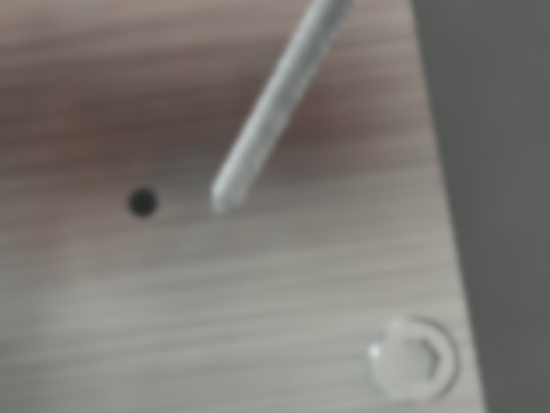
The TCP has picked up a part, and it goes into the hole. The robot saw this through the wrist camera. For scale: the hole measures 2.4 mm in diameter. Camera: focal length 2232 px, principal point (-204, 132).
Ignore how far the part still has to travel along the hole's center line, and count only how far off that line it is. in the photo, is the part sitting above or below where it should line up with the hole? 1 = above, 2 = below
2
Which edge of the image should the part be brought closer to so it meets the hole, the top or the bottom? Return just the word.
top
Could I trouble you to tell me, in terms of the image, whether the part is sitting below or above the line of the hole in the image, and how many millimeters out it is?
Below, 5.3 mm
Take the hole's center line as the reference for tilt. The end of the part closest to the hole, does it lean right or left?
It leans left.
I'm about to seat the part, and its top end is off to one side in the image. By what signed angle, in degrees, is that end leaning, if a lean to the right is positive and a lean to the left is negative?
4°
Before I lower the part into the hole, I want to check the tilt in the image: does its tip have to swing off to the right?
Yes
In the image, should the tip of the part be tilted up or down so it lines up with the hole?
up
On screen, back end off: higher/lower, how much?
Higher, 16°
